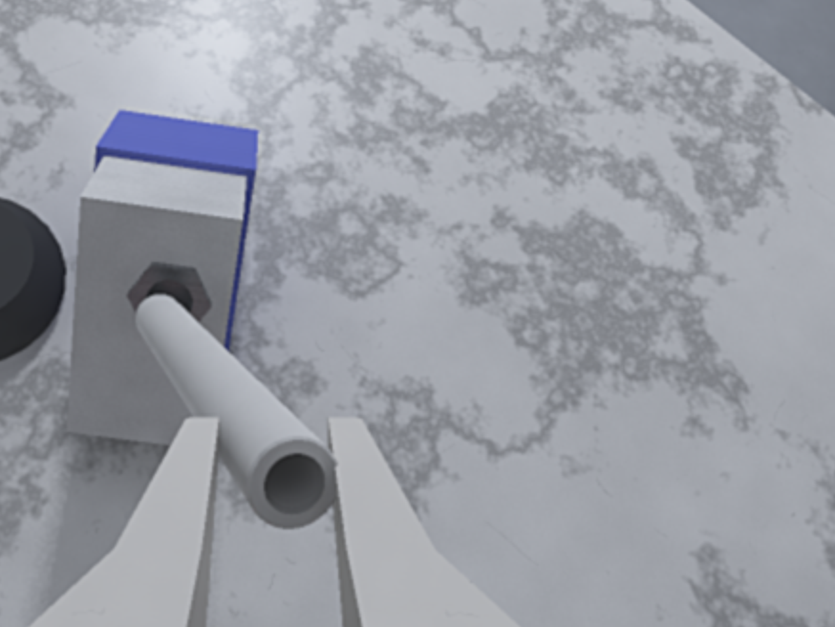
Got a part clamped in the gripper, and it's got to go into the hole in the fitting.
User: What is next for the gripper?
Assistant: Tilt the part's rear end 10 degrees to the left and 20 degrees away from the viewer, pivoting on its leading end. Shift the part 1.5 mm to the right and 1.7 mm away from the viewer. Then push it straight in.
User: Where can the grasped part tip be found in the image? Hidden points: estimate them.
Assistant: (159, 318)
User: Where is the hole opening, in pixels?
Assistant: (169, 301)
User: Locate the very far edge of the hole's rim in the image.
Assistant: (164, 322)
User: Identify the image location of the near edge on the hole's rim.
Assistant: (174, 280)
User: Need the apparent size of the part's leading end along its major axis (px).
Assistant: 48 px
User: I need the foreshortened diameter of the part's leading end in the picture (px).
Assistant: 46 px
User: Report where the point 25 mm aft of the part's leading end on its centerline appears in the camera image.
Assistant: (173, 336)
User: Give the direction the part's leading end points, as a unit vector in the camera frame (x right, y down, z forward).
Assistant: [-0.24, -0.16, 0.96]
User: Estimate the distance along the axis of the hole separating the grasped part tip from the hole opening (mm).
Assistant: 14.4 mm
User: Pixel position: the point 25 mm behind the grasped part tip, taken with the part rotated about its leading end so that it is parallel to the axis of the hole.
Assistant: (147, 365)
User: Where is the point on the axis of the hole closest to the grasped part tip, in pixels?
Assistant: (163, 325)
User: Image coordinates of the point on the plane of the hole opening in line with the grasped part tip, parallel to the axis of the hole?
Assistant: (165, 295)
